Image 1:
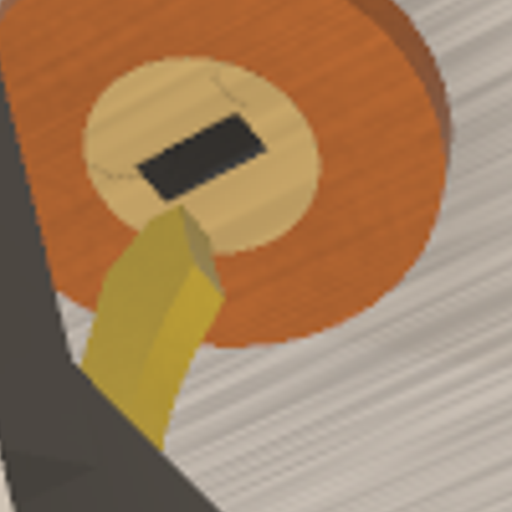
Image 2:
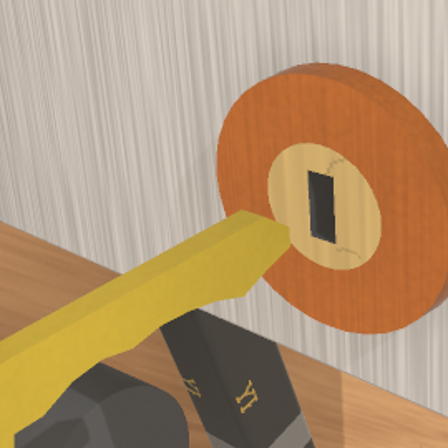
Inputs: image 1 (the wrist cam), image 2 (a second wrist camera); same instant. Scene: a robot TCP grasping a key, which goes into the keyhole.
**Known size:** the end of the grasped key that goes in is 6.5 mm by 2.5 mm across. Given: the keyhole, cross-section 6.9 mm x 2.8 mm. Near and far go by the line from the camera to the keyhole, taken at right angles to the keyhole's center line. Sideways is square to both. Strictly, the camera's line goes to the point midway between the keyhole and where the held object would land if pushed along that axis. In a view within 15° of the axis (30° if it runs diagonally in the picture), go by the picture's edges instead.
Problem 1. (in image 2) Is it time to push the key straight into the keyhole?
Yes. It's lined up and straight, so push it straight in.
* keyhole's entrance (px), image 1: [201, 157]
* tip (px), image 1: [180, 228]
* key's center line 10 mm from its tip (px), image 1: [147, 355]
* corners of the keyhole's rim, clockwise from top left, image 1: [134, 165], [237, 110], [269, 149], [166, 203]
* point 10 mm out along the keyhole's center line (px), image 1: [169, 279]
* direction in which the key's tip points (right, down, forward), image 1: [0.18, -0.76, 0.63]
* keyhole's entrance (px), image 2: [321, 207]
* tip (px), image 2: [278, 232]
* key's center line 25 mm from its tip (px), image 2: [64, 355]
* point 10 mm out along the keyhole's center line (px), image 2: [246, 250]
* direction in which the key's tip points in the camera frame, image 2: [0.81, -0.38, 0.44]
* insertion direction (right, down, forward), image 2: [0.81, -0.38, 0.44]
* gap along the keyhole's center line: 6.0 mm
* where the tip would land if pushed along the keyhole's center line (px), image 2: [323, 207]
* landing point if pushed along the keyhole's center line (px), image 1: [199, 156]
